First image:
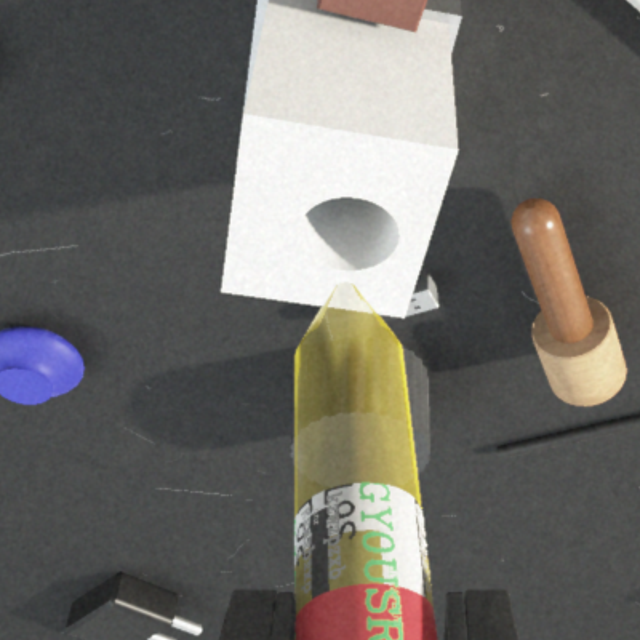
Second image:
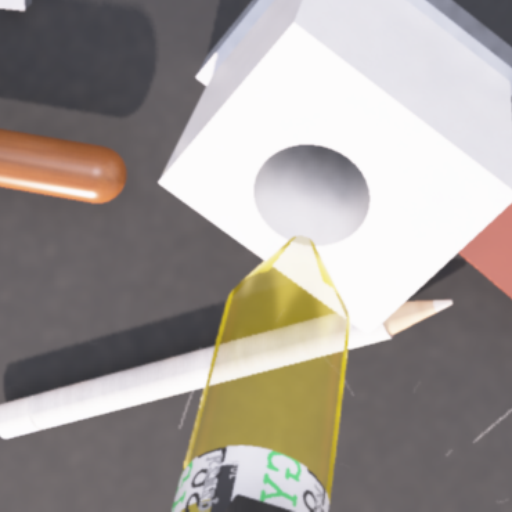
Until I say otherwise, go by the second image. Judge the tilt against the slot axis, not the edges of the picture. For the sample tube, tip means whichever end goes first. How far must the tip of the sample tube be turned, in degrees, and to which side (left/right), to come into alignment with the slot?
2 degrees, right
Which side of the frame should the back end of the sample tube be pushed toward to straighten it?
Left
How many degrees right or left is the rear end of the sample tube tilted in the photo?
2° right.
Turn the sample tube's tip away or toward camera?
away
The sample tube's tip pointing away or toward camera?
toward
